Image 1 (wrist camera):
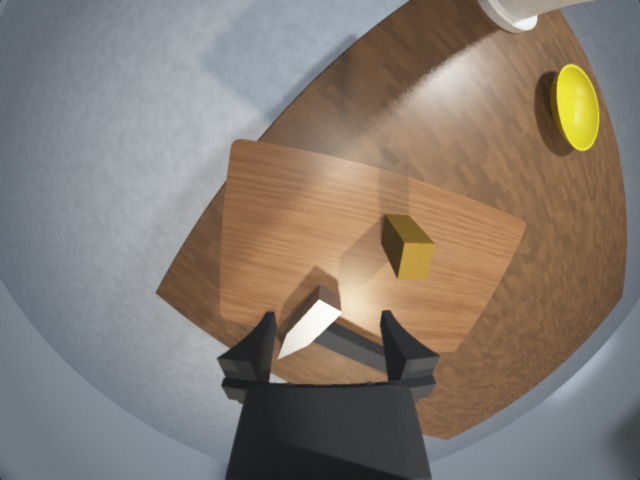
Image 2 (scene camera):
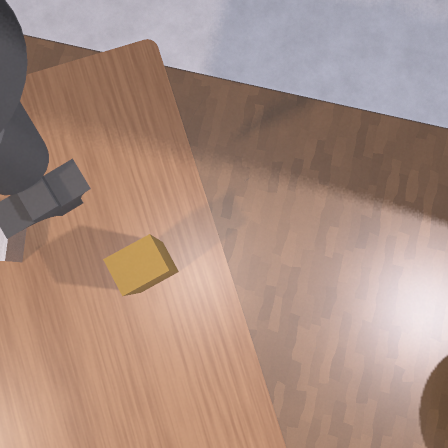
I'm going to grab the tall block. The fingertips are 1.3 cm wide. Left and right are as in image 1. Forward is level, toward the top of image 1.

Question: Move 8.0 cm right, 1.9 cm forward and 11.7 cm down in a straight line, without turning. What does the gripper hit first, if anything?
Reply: The tall block
